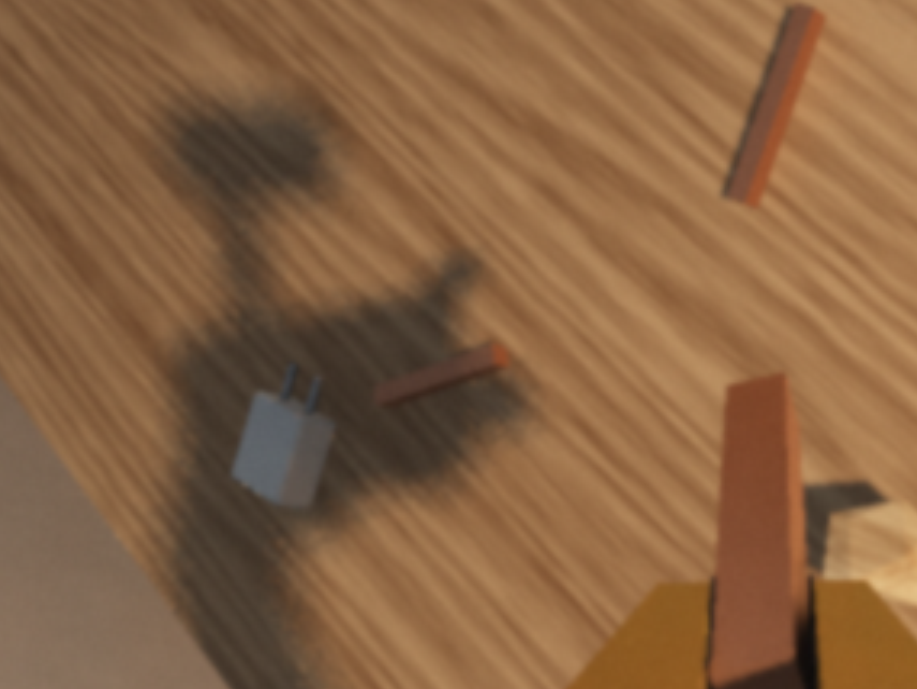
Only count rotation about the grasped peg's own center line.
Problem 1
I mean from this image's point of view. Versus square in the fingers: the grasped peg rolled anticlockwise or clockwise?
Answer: Anticlockwise

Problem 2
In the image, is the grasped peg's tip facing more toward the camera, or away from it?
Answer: Away
